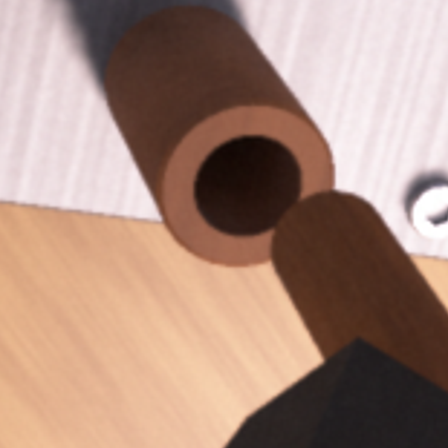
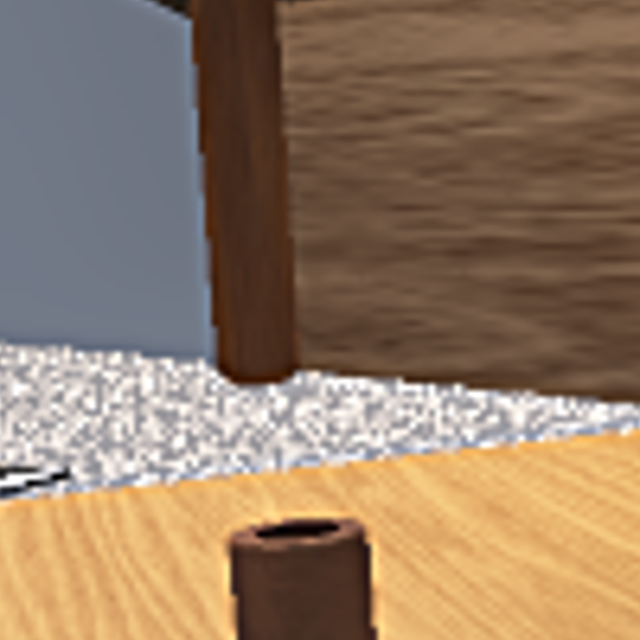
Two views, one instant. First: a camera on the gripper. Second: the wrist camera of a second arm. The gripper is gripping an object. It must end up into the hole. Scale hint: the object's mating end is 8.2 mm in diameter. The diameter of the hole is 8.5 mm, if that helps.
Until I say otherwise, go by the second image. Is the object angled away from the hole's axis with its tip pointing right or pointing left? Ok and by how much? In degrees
left, 0.9°

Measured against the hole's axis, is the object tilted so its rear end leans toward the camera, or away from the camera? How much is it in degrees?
toward, 1.2°

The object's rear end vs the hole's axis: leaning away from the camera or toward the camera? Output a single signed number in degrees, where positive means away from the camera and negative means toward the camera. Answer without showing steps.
-1.2

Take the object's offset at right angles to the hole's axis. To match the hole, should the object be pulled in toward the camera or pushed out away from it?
Pushed out

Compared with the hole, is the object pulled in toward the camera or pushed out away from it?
Pulled in
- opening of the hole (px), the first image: (248, 186)
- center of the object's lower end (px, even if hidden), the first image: (325, 238)
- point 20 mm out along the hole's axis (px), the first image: (317, 299)
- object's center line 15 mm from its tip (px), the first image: (383, 332)
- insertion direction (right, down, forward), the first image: [-0.32, -0.42, 0.85]
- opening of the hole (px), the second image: (297, 531)
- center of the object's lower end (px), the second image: (259, 381)
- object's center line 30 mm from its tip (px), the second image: (237, 65)
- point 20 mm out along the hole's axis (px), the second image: (280, 328)
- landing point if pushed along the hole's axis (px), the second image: (272, 536)
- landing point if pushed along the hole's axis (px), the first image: (272, 157)

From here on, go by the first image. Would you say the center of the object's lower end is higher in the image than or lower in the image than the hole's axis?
higher

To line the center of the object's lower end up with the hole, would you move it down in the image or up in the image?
down
